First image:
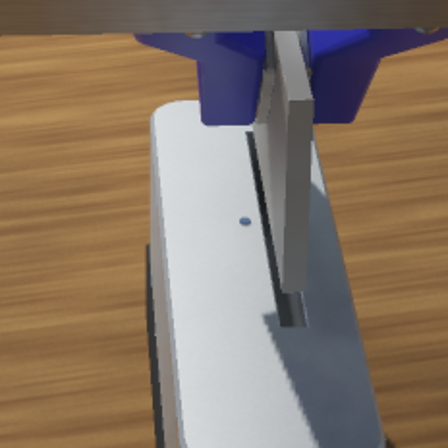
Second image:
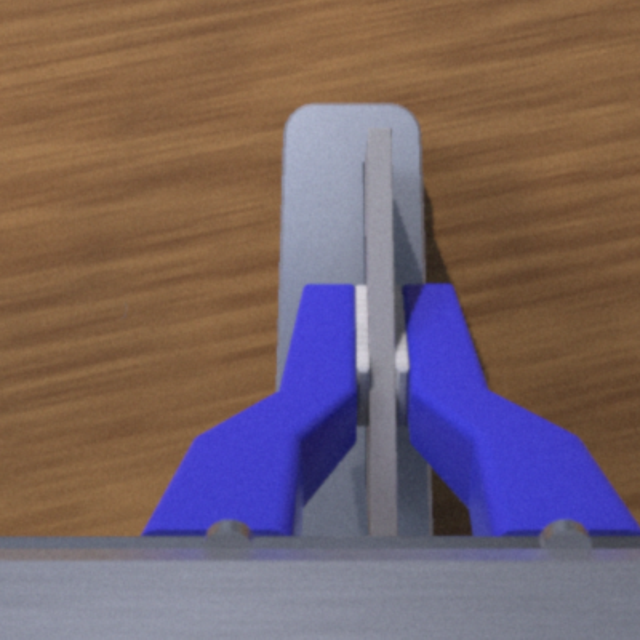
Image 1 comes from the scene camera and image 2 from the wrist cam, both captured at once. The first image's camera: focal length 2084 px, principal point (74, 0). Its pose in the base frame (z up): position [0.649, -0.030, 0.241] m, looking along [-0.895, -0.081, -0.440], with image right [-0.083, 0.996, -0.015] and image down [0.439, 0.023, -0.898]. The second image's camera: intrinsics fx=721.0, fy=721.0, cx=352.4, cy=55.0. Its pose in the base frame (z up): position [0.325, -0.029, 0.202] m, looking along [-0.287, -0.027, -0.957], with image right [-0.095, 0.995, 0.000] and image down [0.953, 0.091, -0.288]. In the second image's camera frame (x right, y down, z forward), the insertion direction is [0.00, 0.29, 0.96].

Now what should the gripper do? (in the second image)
It's lined up and straight, so push it straight in.
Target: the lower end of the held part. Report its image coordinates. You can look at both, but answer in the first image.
(274, 190)
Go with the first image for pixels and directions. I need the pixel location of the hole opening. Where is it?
(274, 221)
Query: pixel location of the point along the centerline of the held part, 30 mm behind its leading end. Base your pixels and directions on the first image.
(279, 38)
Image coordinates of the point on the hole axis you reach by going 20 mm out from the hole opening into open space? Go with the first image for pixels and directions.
(277, 123)
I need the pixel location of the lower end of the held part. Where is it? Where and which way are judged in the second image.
(375, 317)
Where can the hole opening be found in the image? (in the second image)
(375, 315)
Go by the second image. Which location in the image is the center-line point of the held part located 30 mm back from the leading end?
(380, 329)
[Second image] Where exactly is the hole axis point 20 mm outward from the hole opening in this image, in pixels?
(378, 322)
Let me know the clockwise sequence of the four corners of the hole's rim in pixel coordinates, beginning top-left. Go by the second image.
(364, 162), (383, 162), (387, 488), (365, 488)
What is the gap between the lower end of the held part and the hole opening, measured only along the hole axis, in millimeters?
6 mm
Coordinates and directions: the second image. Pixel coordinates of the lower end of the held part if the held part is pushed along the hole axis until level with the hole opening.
(374, 315)
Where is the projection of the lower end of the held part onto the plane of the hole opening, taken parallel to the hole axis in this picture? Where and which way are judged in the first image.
(273, 221)
